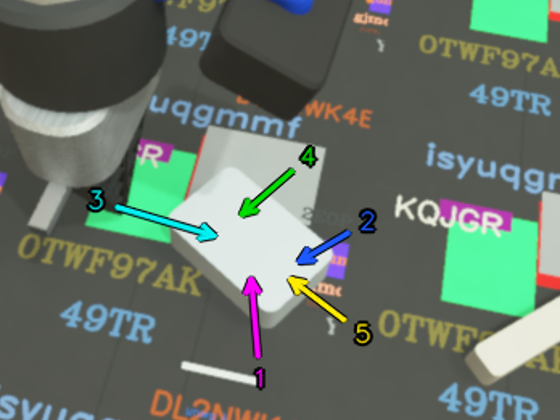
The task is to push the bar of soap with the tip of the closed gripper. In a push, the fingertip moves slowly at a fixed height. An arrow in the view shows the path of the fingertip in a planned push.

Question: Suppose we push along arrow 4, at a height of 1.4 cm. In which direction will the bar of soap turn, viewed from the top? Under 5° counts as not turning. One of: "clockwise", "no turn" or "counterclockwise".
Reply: counterclockwise
